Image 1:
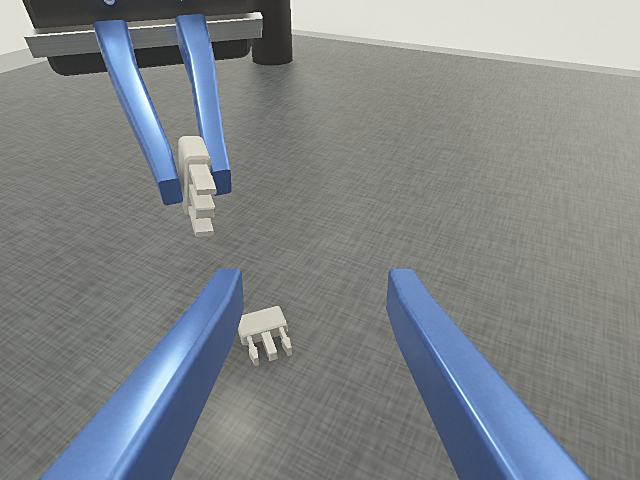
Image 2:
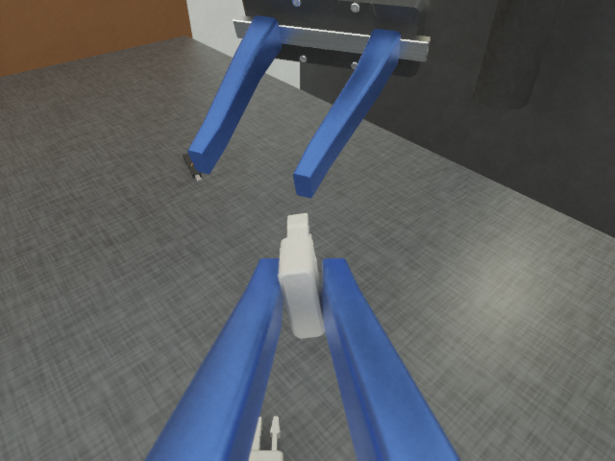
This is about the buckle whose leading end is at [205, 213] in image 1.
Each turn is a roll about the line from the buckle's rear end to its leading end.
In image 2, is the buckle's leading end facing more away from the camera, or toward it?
Away
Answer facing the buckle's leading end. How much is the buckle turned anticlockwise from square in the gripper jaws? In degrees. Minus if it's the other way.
-10
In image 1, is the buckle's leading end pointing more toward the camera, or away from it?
Toward
